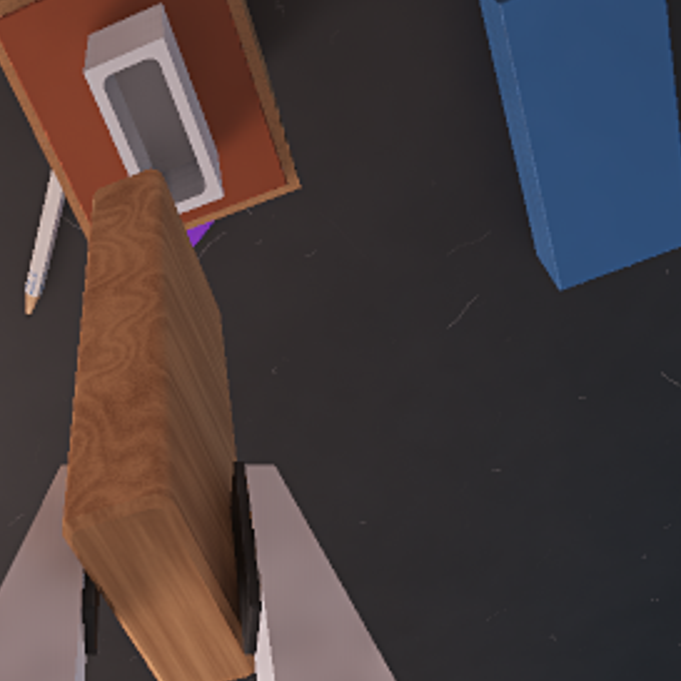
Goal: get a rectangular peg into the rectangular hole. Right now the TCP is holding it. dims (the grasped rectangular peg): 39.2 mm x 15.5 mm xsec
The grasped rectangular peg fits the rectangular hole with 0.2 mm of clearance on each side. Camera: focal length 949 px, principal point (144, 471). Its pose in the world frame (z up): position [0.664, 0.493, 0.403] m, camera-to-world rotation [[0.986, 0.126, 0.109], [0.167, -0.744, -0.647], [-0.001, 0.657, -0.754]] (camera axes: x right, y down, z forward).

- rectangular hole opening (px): (156, 137)
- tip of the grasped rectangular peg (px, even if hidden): (159, 256)
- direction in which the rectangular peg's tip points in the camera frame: [0.00, -0.66, 0.76]
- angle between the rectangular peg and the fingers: 0°
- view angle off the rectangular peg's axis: 28°
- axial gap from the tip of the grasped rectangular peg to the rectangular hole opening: 66.0 mm
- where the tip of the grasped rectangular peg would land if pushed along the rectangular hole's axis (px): (156, 137)
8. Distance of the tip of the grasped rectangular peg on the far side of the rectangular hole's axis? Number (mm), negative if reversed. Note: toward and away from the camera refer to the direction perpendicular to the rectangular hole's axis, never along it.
0.0
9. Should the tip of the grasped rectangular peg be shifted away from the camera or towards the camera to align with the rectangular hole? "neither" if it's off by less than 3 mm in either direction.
neither
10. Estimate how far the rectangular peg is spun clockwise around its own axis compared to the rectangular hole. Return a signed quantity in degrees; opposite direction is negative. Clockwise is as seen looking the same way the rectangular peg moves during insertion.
0
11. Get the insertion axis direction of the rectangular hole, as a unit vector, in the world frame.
[0.00, 0.00, -1.00]
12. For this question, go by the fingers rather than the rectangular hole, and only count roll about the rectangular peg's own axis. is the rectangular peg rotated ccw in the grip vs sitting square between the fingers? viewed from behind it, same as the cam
yes
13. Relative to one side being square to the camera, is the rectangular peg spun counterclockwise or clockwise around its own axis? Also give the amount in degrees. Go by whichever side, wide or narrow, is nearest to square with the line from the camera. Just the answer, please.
counterclockwise, 21°
